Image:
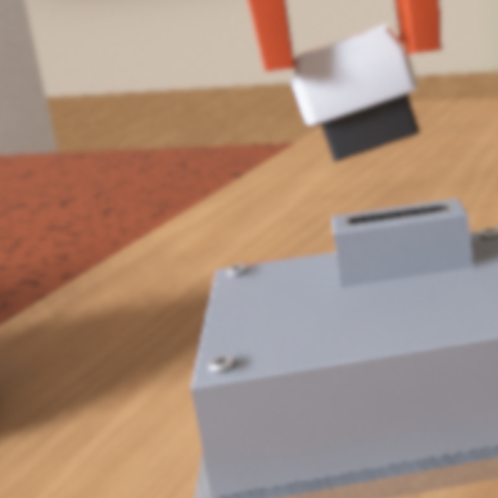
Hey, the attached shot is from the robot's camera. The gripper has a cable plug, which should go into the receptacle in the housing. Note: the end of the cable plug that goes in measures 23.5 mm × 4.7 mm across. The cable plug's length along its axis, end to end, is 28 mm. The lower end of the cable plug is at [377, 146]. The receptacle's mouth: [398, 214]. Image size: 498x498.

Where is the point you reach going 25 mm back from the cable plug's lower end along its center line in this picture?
[346, 53]
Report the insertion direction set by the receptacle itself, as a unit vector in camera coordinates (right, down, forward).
[0.09, 0.96, 0.26]
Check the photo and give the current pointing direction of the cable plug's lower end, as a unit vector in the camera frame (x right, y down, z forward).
[0.29, 0.93, 0.24]
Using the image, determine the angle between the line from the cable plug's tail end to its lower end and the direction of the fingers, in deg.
12°
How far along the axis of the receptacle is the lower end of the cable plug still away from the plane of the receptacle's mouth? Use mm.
11 mm
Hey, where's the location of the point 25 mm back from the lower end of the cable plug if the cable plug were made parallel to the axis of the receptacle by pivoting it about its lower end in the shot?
[365, 49]
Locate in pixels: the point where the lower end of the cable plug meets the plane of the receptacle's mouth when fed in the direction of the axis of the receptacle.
[381, 187]
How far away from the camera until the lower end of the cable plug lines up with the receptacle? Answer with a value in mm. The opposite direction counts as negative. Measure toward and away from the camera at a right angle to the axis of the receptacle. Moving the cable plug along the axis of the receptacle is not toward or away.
-24
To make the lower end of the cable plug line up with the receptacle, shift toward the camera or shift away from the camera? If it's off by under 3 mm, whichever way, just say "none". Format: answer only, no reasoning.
toward
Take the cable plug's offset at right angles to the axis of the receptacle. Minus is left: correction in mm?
3 mm
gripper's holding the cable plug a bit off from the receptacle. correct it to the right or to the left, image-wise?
to the right
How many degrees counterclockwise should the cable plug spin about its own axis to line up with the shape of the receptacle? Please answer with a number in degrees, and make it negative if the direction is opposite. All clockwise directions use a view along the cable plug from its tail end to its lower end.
-2
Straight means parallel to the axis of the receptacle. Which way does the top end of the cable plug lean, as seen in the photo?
Left
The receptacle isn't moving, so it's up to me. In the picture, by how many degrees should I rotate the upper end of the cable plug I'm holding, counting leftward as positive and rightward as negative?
-11°
